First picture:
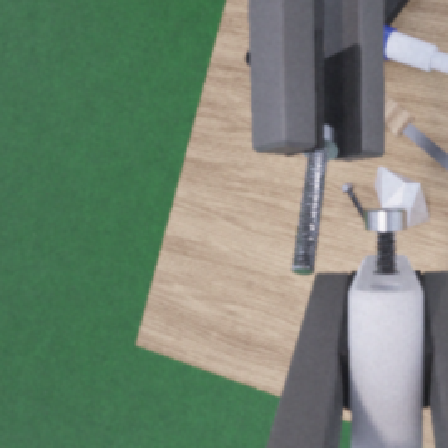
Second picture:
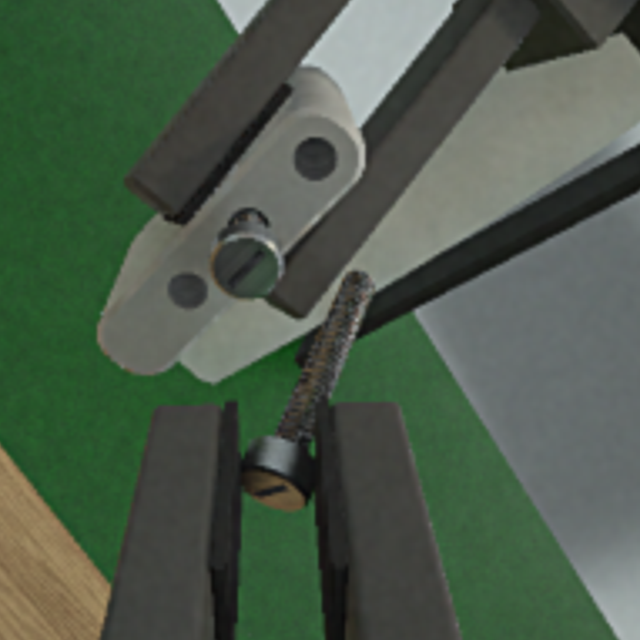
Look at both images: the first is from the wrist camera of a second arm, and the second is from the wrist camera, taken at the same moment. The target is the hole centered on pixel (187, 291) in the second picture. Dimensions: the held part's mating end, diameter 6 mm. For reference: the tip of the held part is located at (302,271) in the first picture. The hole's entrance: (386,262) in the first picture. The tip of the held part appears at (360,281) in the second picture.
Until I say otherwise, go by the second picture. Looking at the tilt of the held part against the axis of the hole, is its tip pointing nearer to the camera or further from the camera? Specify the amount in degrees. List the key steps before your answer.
If it were straight, the held part would be seen about 26° from end-on
It's seen about 48° from end-on
Its rear end leans 48 - 26 = 22° further from the camera, so its tip points nearer to the camera
So: Nearer, 22 degrees
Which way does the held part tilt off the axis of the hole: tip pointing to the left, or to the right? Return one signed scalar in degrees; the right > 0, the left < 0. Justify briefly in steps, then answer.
Tip at (360,281)
30 mm back along its center line: (303,415)
If it were straight, that would be at (382,370)
The difference has a component of 74.4 px to the left
At about 6.72 px/mm, that's 74.4 / 6.72 = 11.1 mm
Its rear end leans asin(11.1 / 30) = 22° that way, so its tip points to the right
So: 22
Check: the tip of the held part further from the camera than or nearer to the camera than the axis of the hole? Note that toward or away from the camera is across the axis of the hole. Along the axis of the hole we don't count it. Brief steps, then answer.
The second picture: tip at (360,281), hole at (187,291)
The first picture: tip at (302,271), hole at (386,262)
Let g be the gap along the axis, d the offset away from the second picture's camera, and s the offset to the right in the second picture
s ≈ 30.9 mm
In the second picture it looks -8.4 mm out along the axis: 0.45 g + 0.86 d - 0.22 s = -8.4
In the first picture it looks -2.1 mm out along the axis: 0.99 g + 0.11 d - 0.11 s = -2.1
Solving: g = 1.6 mm, d = -2.7 mm
So: Nearer
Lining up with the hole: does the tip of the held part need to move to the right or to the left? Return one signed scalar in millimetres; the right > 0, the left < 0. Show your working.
Tip at (360,281), hole at (187,291)
Gap along the axis ≈ 1.5 mm
Pushed straight in, it lands at (359,277)
Its miss has a component of 171.5 px to the right
Scale that way ≈ 5.54 px/mm
Offset = 171.5 / 5.54 = 31.0 mm
So: -31.0
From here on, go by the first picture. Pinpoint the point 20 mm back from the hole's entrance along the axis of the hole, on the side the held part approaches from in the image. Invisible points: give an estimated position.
(385,198)
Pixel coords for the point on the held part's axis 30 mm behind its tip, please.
(315,172)
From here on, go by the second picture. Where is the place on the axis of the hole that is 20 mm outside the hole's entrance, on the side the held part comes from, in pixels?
(175,347)
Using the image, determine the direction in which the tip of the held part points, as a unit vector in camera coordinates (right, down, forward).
[0.35, -0.72, 0.60]
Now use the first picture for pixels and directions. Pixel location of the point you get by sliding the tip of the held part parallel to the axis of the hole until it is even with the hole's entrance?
(302,277)
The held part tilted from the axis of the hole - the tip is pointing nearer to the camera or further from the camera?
Nearer
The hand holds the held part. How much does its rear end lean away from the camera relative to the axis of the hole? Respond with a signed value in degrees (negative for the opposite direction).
30
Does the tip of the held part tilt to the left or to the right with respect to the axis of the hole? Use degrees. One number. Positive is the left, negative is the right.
5
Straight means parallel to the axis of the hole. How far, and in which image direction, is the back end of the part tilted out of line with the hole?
5° to the right
